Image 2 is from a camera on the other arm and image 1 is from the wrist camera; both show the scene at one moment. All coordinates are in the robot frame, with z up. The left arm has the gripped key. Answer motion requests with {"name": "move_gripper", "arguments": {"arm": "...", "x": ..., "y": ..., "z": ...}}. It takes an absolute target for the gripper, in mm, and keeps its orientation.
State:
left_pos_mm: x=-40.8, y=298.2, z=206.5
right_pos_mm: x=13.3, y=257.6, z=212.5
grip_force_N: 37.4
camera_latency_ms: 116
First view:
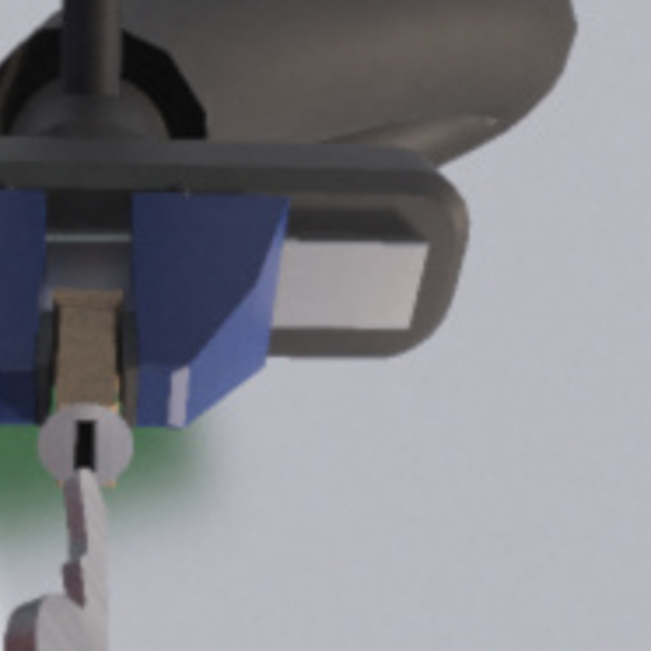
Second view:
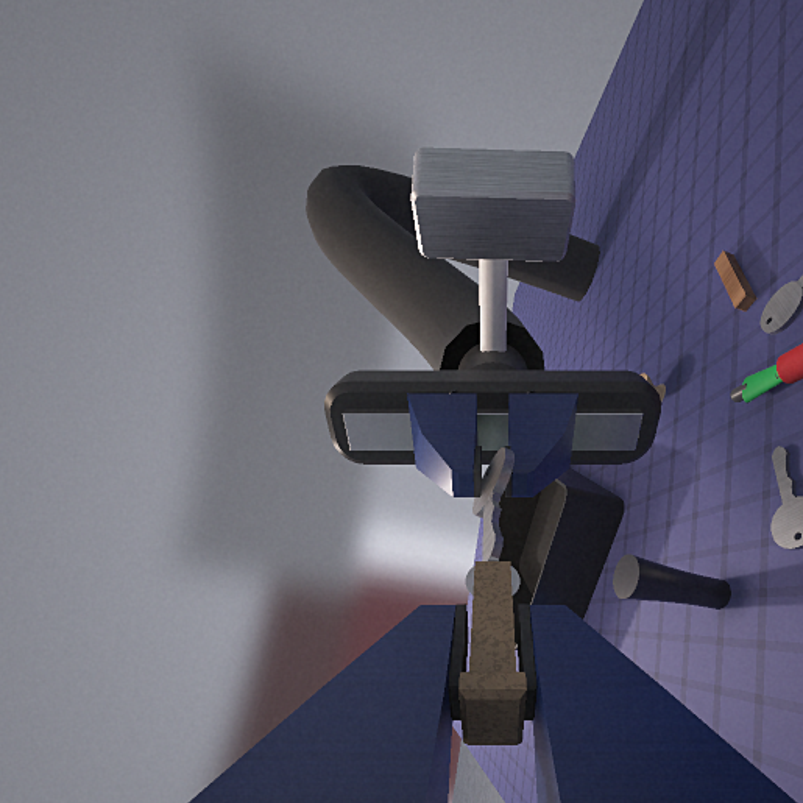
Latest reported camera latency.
116 ms
